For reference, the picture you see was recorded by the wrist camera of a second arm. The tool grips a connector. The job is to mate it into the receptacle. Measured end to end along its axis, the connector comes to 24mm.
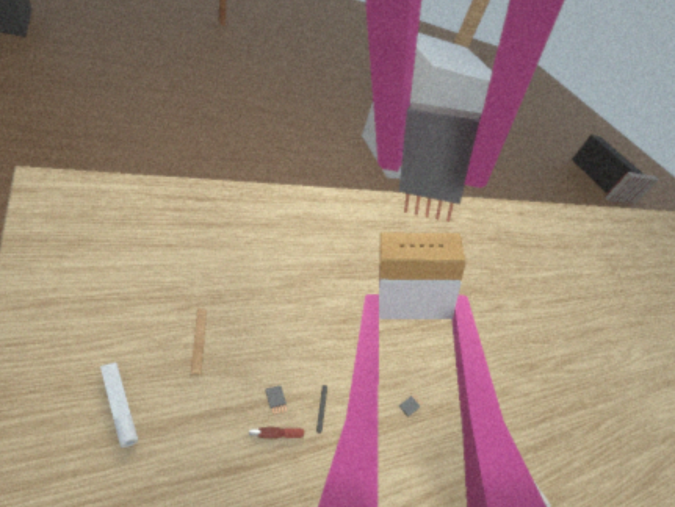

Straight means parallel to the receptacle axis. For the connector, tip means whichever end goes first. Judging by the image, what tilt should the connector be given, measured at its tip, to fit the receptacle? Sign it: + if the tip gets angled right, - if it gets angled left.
2°
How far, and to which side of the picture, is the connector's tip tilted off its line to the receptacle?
2° to the left
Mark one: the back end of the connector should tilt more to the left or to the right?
left
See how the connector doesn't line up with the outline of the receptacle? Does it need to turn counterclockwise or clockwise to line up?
counterclockwise
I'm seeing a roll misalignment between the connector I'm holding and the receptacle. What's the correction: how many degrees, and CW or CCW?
16° CCW
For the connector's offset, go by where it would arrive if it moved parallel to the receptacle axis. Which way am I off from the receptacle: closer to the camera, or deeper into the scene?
Closer to the camera.
